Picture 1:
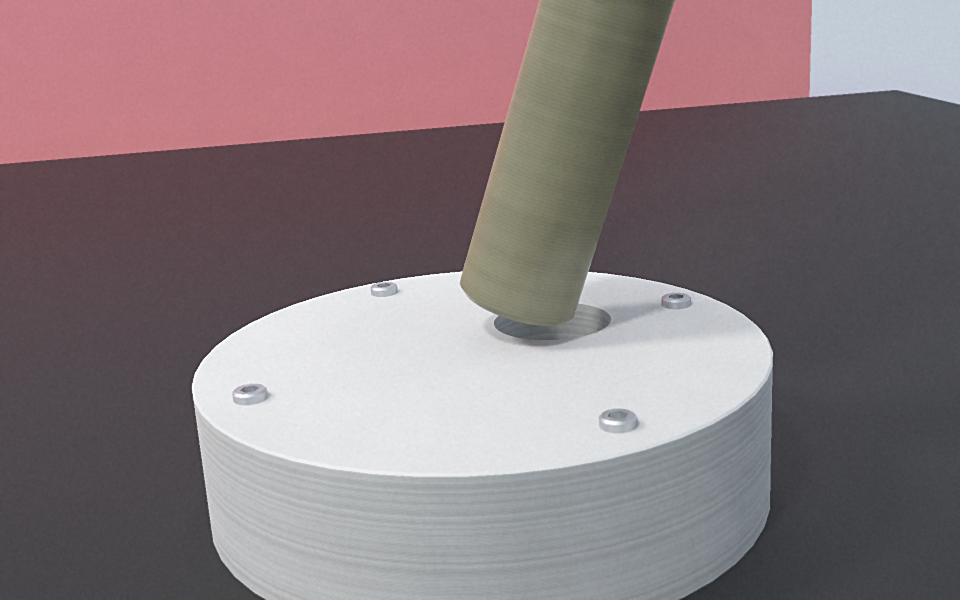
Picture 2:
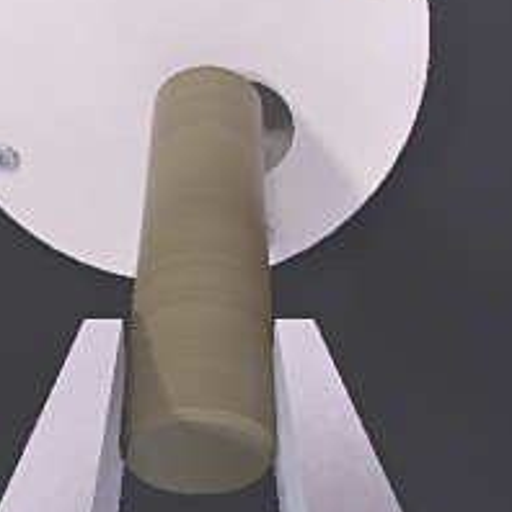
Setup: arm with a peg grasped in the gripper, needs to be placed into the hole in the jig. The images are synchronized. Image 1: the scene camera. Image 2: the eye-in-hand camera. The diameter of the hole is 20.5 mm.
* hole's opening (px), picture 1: (552, 320)
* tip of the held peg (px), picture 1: (515, 303)
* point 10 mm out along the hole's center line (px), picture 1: (550, 265)
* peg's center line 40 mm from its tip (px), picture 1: (585, 71)
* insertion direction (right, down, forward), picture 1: [0.06, 0.95, 0.29]
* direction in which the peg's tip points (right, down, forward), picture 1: [-0.27, 0.92, 0.30]
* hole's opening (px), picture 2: (241, 131)
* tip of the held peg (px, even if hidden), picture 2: (207, 108)
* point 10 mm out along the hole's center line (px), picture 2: (243, 149)
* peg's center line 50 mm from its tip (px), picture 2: (201, 317)
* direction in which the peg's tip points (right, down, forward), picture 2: [0.02, -0.72, 0.69]
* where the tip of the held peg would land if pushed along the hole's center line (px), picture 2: (207, 99)
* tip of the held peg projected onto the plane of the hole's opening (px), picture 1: (516, 335)
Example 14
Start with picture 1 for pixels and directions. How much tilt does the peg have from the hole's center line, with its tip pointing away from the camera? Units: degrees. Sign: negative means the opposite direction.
1
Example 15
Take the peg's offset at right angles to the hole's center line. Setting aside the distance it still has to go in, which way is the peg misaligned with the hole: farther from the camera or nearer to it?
Nearer
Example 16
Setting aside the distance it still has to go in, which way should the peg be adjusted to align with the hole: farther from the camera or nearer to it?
Farther
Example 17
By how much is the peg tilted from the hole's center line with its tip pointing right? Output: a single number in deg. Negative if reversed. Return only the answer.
-19
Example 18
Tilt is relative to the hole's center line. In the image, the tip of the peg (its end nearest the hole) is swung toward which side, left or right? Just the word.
left
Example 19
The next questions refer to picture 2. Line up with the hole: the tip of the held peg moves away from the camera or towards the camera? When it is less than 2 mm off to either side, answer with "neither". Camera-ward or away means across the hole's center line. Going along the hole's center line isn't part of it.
away
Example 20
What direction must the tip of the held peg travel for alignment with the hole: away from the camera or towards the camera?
away
